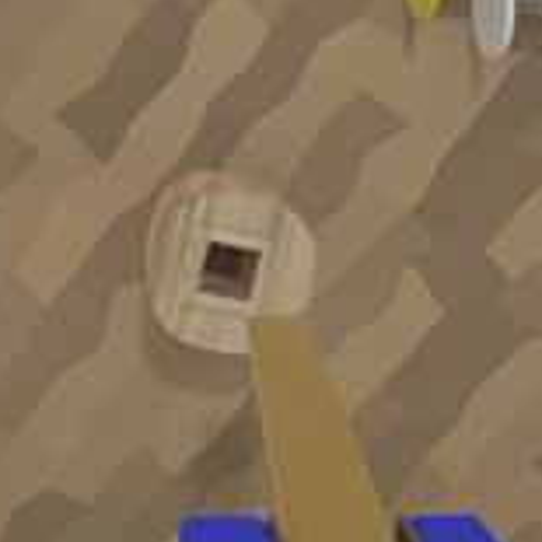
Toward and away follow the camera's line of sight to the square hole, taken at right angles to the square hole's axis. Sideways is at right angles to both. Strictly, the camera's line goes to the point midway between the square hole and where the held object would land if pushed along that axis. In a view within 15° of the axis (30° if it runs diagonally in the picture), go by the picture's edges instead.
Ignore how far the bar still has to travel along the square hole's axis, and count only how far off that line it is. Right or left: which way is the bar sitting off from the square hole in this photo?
right
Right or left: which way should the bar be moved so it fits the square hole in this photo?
left
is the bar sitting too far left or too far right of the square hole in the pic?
too far right
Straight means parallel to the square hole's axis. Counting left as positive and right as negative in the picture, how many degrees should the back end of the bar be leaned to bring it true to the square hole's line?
-3°
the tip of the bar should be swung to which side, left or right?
left
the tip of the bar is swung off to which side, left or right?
right
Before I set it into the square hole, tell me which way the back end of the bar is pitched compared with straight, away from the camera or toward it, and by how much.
Toward the camera by 5°
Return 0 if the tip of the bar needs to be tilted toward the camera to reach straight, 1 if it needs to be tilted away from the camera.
0
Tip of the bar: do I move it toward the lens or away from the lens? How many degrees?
Toward the lens, 5°
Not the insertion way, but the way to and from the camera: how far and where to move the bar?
7.5 mm closer to the camera
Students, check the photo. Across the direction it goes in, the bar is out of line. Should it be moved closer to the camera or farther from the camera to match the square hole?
Closer
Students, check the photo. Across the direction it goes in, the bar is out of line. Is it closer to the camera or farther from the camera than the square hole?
Farther
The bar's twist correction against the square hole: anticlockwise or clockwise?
The twist correction is clockwise.
